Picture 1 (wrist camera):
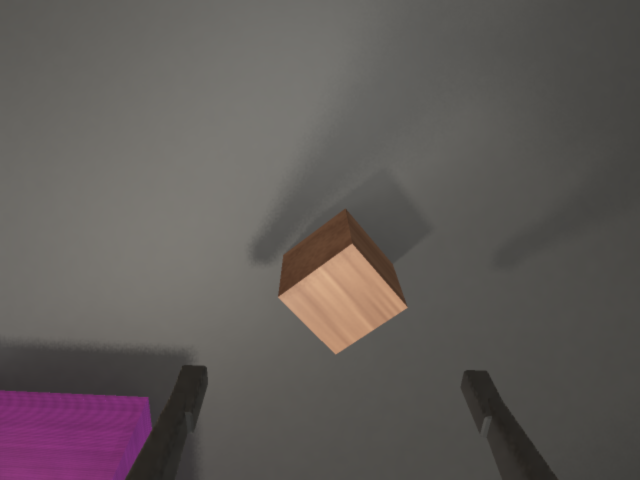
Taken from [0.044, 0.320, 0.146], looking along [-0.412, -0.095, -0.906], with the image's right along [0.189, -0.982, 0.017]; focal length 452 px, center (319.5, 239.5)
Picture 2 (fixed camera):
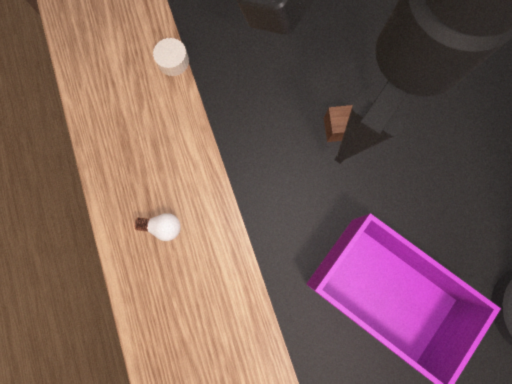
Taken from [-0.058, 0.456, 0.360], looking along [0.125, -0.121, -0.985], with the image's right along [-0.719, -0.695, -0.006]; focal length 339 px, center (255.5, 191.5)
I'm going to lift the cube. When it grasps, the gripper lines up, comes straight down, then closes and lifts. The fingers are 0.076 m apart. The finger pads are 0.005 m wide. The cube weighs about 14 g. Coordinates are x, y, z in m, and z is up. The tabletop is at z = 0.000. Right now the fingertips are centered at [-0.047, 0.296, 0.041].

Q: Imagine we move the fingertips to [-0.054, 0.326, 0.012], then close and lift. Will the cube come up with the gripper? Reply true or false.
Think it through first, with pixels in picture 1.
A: Open fingertips: [137, 323] and [352, 327]
Their height above the table: 0.012 m
Way in: clear.
The fingers overlap it by 0.016 m from their tips.
They only catch its edge, so the first finger pushes it aside.
Answer: false

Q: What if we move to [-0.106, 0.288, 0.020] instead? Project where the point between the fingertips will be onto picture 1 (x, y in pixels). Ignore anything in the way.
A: [322, 457]

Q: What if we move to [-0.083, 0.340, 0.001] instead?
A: [203, 362]

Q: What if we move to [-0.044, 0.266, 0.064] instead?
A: [457, 446]
